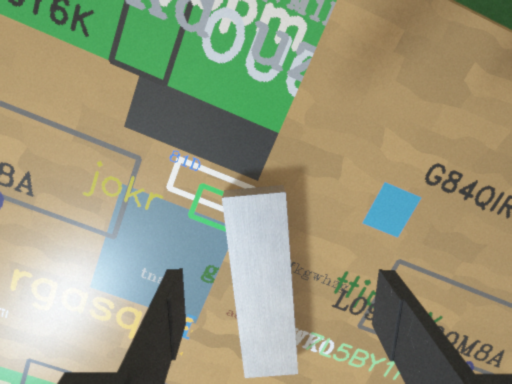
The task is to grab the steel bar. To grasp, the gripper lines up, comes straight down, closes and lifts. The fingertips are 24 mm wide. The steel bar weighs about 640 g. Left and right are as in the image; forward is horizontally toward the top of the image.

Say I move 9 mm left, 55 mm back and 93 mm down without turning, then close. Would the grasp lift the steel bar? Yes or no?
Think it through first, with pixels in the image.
Open fingertips: (203, 285) and (306, 285)
Their height above the table: 6 mm
Way in: clear.
The fingers overlap it by 10 mm from their tips.
Width at the pads: 39 mm
Once gripped, the pads press on it head-on.
Weight: about 640 g
Center of mass: (263, 286), 0 mm horizontally from the middle of where it's gripped
The pads can hold that.
Answer: Yes
